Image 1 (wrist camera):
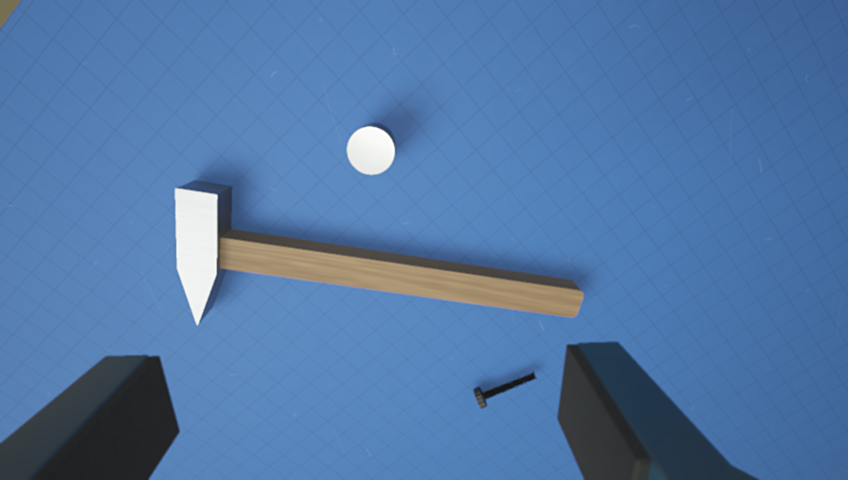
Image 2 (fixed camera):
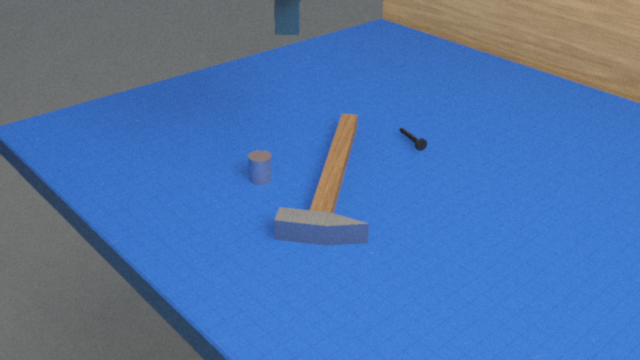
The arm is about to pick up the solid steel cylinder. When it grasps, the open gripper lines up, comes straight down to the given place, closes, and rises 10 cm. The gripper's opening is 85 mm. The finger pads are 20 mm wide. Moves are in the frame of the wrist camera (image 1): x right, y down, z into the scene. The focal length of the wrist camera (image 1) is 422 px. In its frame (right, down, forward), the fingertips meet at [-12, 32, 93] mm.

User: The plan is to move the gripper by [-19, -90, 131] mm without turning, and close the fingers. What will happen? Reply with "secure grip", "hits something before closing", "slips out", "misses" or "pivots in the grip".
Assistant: secure grip

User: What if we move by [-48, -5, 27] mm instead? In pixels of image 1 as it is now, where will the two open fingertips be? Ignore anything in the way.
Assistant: [57, 340] and [362, 332]

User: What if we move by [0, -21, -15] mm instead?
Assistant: [121, 307] and [587, 296]

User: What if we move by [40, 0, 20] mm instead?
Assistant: [368, 366] and [685, 357]

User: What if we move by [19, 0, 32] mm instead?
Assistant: [303, 353] and [589, 345]

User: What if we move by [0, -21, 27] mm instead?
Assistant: [228, 285] and [530, 277]

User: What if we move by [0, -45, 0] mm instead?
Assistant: [171, 187] and [560, 180]

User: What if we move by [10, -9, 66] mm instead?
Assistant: [305, 305] and [530, 299]

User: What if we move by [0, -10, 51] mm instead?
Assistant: [261, 310] and [512, 304]
